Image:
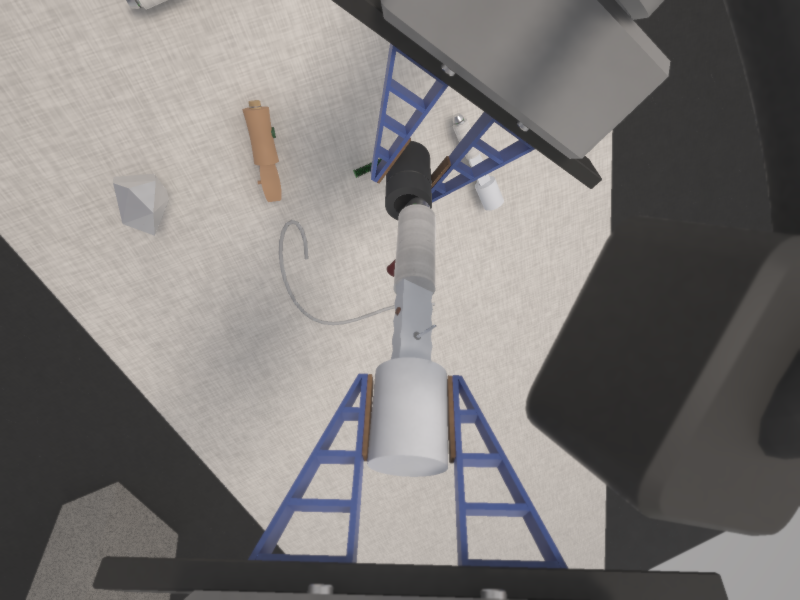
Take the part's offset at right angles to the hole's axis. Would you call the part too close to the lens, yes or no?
Yes

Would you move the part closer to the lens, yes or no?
No

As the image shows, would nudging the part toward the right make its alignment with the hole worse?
Yes

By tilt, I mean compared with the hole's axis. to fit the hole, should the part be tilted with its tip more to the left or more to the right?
left
